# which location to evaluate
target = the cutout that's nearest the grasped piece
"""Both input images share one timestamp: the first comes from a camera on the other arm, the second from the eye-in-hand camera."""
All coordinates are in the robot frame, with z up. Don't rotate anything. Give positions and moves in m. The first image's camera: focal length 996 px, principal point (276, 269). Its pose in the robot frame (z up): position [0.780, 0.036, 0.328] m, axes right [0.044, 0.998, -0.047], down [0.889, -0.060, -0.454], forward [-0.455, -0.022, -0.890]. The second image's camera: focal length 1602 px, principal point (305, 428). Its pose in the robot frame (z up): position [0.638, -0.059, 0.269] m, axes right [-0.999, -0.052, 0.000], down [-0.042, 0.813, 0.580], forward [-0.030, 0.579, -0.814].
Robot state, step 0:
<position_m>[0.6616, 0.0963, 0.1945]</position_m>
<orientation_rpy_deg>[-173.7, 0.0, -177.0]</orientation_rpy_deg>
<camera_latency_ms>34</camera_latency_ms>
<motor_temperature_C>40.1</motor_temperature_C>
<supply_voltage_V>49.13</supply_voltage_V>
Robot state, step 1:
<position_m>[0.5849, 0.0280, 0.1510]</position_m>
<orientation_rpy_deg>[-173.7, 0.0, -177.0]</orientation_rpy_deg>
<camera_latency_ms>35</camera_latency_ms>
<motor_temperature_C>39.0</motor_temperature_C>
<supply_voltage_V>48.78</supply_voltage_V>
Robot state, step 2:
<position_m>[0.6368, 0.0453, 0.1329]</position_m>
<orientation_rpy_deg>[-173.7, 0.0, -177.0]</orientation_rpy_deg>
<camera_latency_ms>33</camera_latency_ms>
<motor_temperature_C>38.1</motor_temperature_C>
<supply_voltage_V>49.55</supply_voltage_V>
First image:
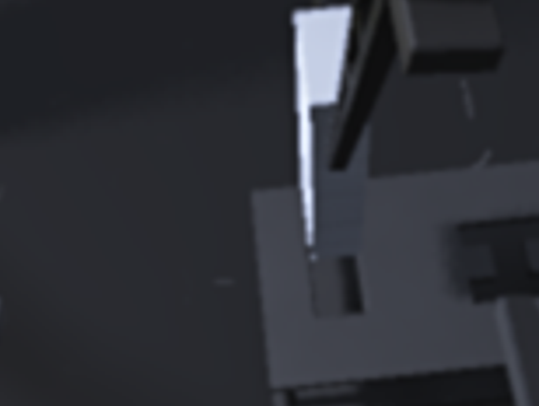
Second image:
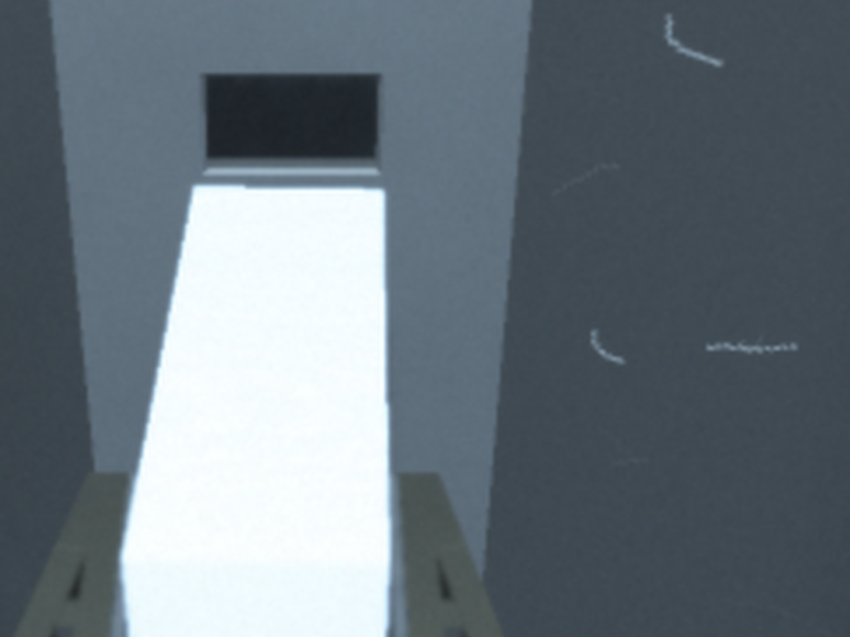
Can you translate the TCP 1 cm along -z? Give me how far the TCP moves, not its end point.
[0.0000, 0.0000, -0.0100]
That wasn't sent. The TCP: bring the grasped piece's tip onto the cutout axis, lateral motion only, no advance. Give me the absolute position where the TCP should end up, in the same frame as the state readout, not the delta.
[0.6366, 0.0470, 0.1329]
